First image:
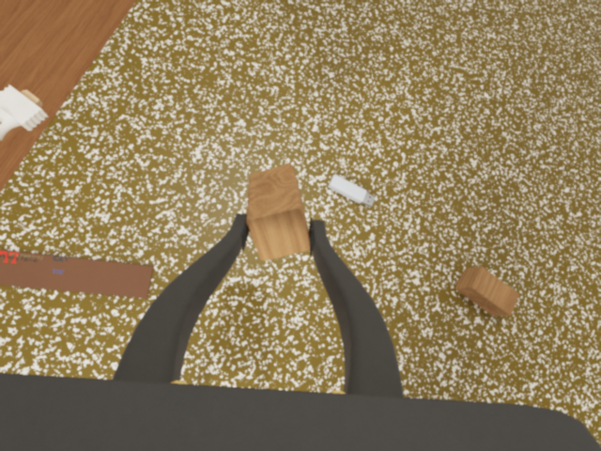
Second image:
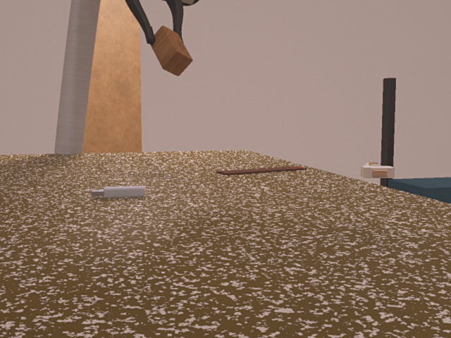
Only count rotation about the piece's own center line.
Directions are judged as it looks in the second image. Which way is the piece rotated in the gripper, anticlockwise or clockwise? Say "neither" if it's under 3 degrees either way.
Clockwise
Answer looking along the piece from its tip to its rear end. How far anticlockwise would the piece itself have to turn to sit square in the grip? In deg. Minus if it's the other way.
18
